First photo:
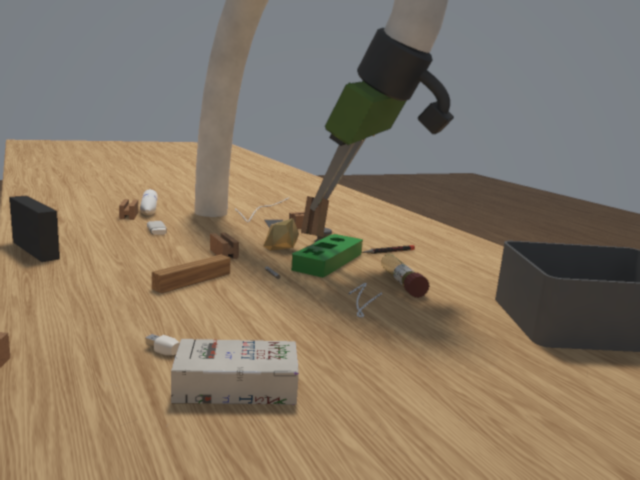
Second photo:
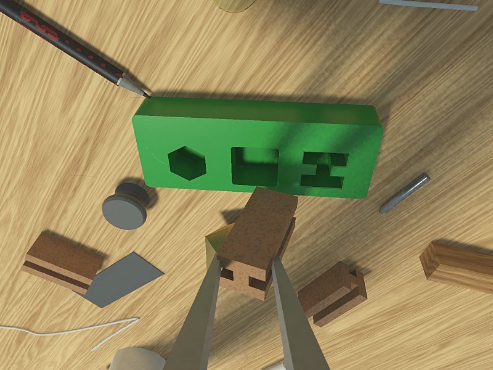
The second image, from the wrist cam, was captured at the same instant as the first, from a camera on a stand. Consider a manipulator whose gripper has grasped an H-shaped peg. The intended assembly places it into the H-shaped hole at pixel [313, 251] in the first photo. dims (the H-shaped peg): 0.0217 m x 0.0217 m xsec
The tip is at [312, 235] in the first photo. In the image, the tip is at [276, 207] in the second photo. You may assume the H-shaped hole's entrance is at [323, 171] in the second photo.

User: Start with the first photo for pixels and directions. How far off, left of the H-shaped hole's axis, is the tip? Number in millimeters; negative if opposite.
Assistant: 2.9

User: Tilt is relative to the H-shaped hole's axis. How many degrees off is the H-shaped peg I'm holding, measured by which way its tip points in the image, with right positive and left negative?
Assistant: -6°

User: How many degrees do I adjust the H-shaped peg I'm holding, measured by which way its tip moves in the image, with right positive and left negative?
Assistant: 6°

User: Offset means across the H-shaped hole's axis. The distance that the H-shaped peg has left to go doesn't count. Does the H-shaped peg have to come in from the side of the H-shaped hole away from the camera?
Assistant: Yes

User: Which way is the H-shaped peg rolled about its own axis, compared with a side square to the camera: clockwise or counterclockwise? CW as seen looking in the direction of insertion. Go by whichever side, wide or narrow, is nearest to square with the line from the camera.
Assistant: Clockwise

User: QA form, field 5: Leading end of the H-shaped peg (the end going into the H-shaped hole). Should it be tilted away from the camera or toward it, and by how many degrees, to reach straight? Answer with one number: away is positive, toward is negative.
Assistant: 16°
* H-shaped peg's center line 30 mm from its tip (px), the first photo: [316, 211]
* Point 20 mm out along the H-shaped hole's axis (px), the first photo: [314, 236]
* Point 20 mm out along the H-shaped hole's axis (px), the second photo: [326, 196]
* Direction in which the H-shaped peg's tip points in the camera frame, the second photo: [0.37, -0.61, 0.70]
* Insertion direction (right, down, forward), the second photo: [0.09, -0.63, 0.78]
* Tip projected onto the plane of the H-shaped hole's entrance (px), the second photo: [276, 190]
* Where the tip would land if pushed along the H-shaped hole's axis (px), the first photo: [311, 245]

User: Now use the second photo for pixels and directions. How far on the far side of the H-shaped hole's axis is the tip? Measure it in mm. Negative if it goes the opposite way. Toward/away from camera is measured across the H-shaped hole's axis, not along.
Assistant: 12.0

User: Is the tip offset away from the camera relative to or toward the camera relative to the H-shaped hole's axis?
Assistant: Away
